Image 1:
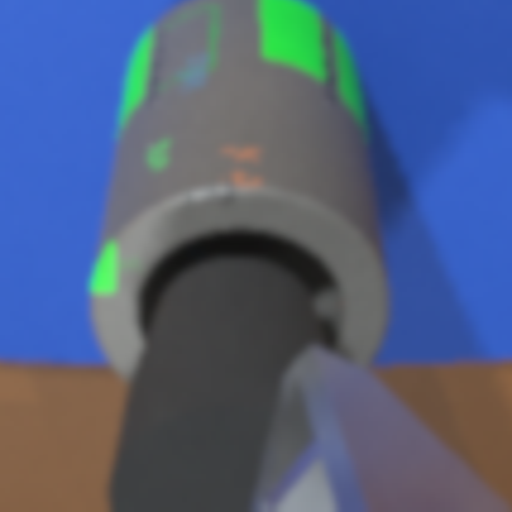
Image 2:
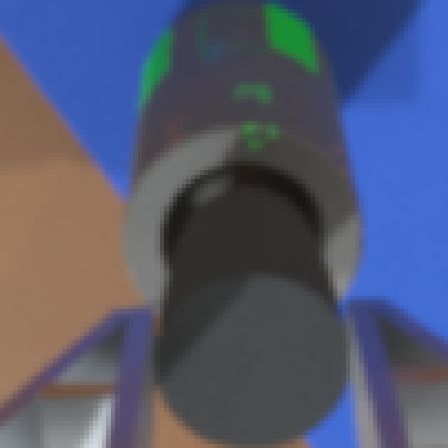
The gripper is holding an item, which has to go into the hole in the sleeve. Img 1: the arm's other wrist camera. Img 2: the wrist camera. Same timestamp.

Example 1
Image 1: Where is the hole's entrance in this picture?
(240, 313)

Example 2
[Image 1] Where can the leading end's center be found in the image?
(237, 322)

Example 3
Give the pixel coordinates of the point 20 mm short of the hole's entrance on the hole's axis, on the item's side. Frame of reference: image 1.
(238, 465)

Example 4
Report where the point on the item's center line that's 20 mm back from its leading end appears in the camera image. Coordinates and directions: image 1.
(234, 477)

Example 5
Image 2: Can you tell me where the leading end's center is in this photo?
(246, 247)

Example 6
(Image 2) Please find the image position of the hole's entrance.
(243, 241)

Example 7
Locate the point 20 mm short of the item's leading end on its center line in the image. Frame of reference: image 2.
(251, 350)

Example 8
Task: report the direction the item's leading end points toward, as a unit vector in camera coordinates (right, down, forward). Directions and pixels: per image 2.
[-0.03, -0.41, 0.91]

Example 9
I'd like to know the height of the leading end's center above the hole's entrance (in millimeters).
1.1 mm

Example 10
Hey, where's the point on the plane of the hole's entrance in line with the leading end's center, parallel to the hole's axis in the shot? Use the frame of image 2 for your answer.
(245, 242)

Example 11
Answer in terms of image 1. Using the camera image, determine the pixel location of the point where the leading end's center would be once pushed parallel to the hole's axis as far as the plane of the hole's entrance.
(237, 315)
